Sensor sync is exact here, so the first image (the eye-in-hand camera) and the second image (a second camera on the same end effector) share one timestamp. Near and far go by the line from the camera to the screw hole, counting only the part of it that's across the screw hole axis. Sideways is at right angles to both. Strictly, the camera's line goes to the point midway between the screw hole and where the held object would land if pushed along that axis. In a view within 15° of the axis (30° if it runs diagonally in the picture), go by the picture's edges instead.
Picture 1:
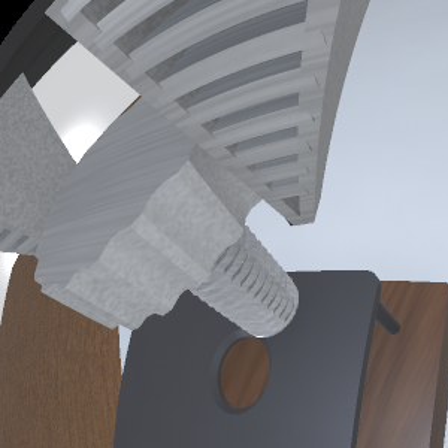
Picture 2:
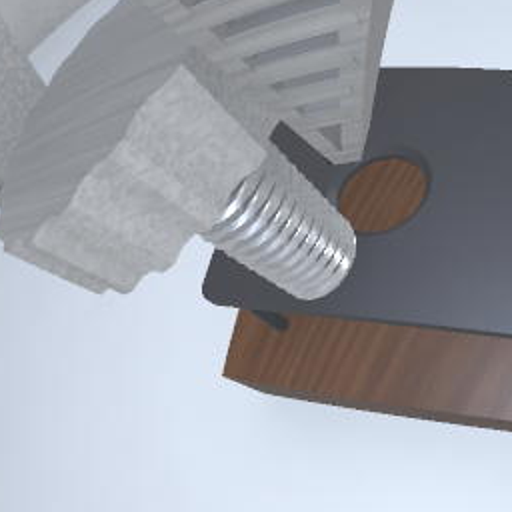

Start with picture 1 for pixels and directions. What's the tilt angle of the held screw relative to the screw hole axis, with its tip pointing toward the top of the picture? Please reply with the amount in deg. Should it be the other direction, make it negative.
-4.9
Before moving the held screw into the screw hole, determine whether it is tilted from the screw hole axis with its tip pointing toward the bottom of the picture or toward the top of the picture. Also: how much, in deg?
Down, 4.9°
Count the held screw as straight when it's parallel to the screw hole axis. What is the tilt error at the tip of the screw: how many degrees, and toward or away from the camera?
5.2° away from the camera
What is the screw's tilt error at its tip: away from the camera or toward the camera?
The tip is off by 5.2° away from the camera.
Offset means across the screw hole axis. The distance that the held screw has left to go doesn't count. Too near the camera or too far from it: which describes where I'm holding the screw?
Too near the camera.
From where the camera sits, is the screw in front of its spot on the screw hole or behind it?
in front
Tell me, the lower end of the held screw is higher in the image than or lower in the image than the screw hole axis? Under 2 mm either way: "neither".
Higher
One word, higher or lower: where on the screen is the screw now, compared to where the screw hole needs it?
higher
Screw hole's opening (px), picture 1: (238, 370)
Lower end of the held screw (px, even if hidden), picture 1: (270, 306)
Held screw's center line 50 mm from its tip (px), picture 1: (159, 200)
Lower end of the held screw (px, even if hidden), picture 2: (318, 257)
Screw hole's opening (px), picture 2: (377, 187)
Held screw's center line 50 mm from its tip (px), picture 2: (157, 122)
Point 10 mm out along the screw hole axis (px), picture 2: (365, 161)
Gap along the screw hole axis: 1.4 mm
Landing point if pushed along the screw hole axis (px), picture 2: (320, 260)
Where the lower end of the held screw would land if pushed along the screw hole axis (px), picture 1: (272, 308)
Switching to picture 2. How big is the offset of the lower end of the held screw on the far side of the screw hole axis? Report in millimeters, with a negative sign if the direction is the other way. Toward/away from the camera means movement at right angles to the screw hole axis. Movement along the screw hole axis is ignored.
-7.5
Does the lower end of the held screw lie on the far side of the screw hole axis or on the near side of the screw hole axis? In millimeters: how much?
Near side, 7.5 mm
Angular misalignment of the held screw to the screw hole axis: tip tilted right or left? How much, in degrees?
Right, 6.8°
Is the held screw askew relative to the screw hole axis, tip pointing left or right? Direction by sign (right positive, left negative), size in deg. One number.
6.8
